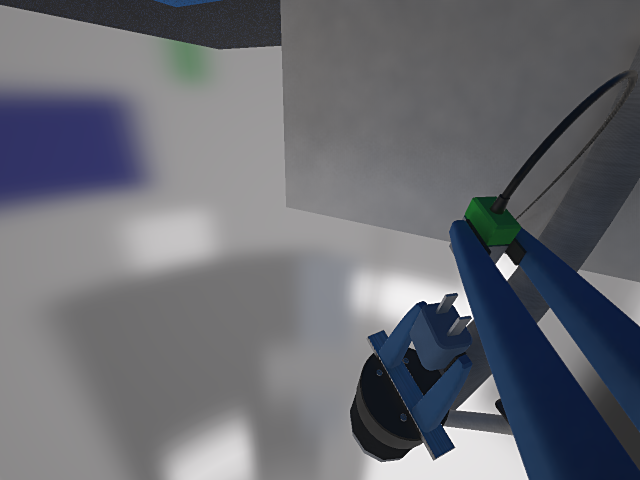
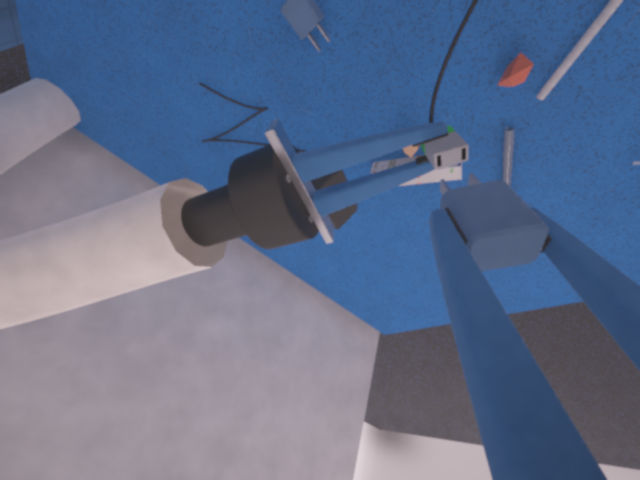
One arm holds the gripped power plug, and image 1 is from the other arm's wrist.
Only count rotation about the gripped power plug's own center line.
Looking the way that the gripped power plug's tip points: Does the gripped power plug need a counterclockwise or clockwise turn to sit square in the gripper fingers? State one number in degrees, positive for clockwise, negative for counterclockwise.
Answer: 13

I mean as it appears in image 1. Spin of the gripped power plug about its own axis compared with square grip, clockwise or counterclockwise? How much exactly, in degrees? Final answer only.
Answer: Clockwise, 13°

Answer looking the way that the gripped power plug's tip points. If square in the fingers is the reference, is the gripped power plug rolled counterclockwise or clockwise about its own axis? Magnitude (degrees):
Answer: Counterclockwise, 13°
